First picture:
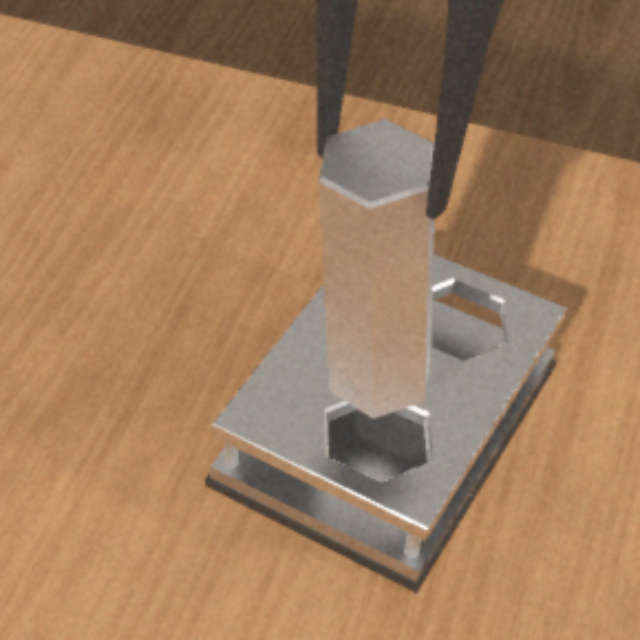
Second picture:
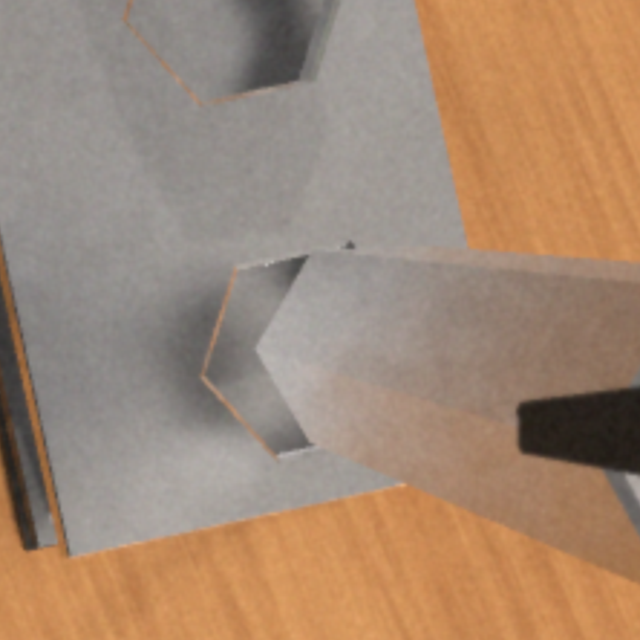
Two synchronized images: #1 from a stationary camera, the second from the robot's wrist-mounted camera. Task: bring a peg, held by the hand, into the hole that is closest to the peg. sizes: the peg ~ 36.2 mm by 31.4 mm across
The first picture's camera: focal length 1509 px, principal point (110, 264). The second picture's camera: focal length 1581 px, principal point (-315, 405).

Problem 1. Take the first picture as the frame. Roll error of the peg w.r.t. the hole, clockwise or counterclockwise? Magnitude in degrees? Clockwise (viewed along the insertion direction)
Clockwise, 10 degrees
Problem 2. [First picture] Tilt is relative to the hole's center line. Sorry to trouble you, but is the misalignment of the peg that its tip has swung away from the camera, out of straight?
Yes
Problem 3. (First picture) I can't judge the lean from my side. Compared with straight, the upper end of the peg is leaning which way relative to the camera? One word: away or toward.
toward
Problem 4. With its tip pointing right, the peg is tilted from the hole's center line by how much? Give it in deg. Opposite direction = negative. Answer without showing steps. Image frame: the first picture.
5
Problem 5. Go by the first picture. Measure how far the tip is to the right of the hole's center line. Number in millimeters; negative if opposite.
-2.2
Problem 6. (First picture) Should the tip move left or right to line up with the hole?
Right
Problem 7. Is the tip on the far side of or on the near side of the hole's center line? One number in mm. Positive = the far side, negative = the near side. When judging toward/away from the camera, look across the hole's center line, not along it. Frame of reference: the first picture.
1.8
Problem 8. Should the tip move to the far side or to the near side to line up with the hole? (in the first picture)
Near side
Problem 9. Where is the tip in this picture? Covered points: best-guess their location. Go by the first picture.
(380, 376)
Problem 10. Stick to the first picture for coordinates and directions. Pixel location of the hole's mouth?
(378, 434)
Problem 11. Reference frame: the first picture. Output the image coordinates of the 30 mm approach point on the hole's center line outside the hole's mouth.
(386, 377)
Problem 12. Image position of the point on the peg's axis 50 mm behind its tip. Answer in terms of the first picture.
(379, 280)
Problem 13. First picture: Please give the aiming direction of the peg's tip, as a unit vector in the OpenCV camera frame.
[0.14, 0.65, 0.74]
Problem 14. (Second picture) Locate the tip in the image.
(364, 344)
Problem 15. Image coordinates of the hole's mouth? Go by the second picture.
(314, 351)
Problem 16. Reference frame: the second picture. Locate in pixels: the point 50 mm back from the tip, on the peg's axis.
(515, 380)
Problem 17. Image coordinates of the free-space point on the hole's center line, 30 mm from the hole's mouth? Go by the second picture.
(387, 345)
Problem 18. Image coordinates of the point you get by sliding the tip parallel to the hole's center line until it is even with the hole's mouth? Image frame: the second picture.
(298, 350)
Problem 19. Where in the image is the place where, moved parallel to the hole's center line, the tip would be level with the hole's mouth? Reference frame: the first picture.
(372, 429)
